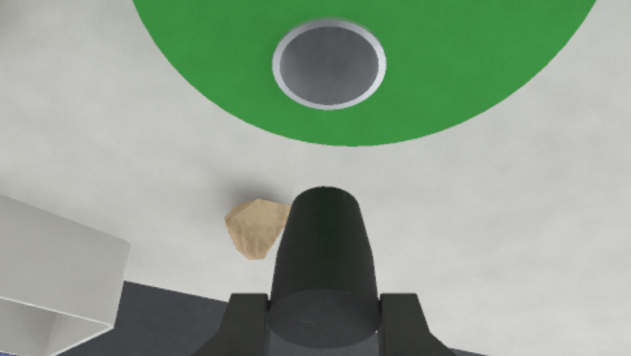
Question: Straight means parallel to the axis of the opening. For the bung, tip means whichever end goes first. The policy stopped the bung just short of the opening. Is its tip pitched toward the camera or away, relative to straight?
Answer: Its tip is pitched away from the camera.
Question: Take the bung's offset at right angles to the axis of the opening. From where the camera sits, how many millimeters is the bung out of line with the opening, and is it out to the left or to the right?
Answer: 1.1 mm, to the left
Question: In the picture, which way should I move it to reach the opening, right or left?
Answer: right
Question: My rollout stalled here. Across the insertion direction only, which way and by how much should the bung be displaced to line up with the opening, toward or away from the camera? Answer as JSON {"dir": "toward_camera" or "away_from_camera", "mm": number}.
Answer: {"dir": "toward_camera", "mm": 28.1}
